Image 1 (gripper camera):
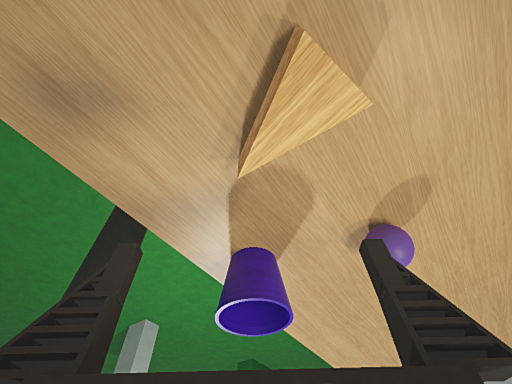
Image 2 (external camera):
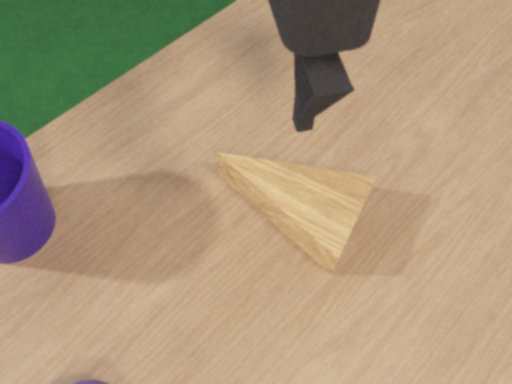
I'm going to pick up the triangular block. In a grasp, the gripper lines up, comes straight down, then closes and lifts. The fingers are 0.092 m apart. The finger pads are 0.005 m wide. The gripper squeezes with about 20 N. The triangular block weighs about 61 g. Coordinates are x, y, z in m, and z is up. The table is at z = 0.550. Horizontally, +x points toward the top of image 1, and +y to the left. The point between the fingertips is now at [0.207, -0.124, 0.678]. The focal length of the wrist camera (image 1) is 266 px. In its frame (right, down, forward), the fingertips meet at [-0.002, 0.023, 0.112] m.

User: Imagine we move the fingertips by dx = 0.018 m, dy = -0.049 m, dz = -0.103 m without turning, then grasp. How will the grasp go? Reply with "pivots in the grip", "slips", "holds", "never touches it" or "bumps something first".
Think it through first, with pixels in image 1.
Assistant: Open fingertips: [254, 110] and [388, 109]
Their height above the table: 0.025 m
Way in: clear.
The fingers overlap it by 0.004 m from their tips.
Width at the pads: 0.066 m
Once gripped, the pads press on it about 15° from head-on.
Weight: about 61 g
Center of mass: [297, 105], 0.011 m horizontally from the middle of where it's gripped
The pads can hold that.
Answer: holds
